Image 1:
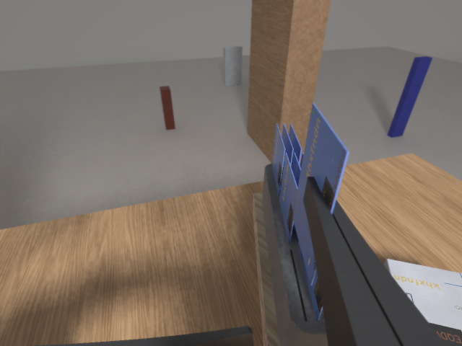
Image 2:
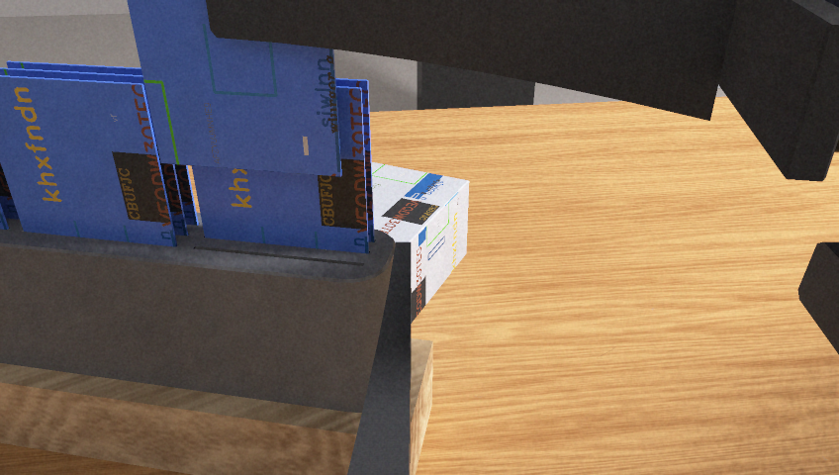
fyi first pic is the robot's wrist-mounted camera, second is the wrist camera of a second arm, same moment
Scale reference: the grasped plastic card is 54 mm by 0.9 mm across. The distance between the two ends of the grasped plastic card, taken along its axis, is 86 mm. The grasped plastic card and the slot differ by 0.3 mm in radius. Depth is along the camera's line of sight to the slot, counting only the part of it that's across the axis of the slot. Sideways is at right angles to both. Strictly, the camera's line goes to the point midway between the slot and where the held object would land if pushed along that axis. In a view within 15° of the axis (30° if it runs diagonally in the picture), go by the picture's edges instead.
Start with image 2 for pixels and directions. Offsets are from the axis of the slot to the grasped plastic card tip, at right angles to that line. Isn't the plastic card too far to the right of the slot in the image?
No
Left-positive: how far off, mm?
4.5 mm
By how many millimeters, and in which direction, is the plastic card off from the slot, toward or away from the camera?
1.4 mm away from the camera
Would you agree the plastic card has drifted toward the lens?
No
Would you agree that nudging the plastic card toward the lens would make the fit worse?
No
